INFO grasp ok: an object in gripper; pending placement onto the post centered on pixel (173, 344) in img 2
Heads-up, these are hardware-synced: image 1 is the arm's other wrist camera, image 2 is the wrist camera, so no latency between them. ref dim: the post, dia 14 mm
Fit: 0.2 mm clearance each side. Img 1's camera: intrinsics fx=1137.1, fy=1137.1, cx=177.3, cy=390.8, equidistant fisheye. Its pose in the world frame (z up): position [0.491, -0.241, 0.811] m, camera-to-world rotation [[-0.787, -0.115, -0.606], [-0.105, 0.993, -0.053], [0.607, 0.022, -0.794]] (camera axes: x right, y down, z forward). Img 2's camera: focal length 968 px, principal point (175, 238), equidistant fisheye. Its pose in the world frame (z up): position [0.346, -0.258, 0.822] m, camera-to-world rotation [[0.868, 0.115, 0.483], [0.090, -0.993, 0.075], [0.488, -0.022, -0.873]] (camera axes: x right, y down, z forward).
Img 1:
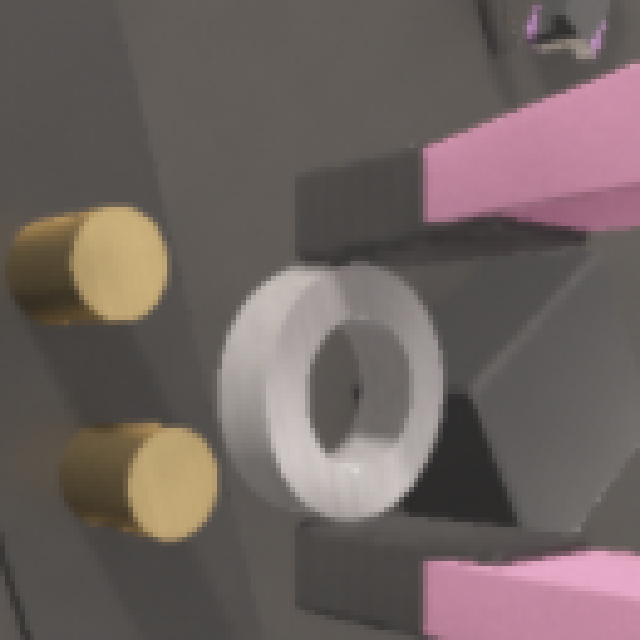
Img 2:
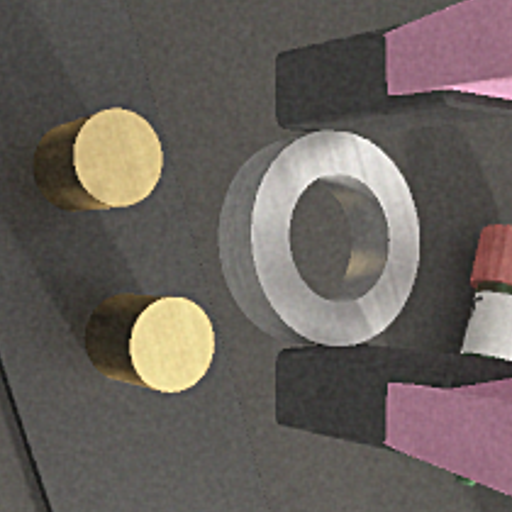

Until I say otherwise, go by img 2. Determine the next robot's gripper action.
Shift the object 14.4 mm toward the bottom of the picture and 1.5 mm further from the camera. Then push it straight on.
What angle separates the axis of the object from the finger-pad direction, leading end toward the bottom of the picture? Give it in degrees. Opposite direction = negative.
3
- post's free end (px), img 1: (121, 263)
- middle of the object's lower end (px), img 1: (311, 388)
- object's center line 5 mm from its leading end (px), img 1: (347, 391)
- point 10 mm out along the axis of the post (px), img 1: (170, 257)
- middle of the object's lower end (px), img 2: (304, 241)
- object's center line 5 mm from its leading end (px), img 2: (331, 238)
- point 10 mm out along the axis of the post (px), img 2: (208, 350)
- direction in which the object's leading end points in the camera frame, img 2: [-0.49, 0.05, 0.87]
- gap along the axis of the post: 32.6 mm
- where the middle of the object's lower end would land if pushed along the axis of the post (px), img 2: (169, 245)
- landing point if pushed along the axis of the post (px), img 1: (121, 383)
